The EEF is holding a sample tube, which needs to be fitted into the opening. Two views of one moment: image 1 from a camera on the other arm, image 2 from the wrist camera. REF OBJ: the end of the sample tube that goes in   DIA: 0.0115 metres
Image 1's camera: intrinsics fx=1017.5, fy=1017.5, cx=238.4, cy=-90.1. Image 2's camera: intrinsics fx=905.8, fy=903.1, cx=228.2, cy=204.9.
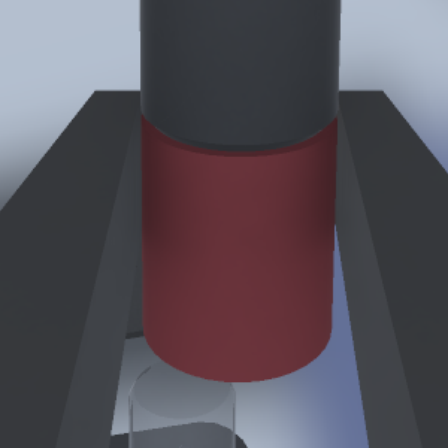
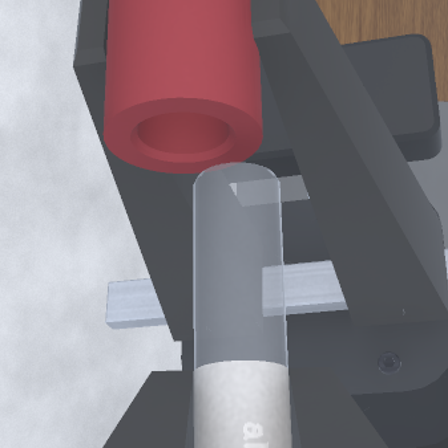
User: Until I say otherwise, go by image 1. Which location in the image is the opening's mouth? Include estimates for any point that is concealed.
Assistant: [237, 322]
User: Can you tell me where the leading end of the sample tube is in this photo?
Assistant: [182, 386]
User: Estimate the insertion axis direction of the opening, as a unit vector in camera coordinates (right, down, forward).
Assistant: [0.01, -0.98, -0.19]
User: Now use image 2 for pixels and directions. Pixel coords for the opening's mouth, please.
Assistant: [183, 138]
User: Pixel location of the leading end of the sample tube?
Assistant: [236, 179]
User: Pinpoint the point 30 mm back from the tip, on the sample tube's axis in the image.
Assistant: [241, 406]
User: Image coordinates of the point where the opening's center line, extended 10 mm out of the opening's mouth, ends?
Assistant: [183, 208]
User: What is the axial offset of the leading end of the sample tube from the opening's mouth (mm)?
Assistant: 4.5 mm
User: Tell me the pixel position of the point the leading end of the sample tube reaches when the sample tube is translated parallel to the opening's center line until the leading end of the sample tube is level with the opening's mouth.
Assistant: [235, 149]
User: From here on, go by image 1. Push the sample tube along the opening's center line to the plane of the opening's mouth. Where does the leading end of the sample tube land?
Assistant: [182, 348]
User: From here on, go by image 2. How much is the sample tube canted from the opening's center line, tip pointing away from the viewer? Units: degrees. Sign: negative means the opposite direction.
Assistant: -0.6
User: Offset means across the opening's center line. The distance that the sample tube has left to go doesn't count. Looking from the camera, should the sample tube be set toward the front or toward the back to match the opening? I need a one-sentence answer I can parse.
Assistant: It should be set toward the front.
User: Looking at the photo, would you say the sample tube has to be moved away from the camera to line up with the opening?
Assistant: No
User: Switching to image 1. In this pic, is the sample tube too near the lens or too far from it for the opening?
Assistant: Too near
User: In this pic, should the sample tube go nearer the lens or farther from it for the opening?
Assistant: Farther
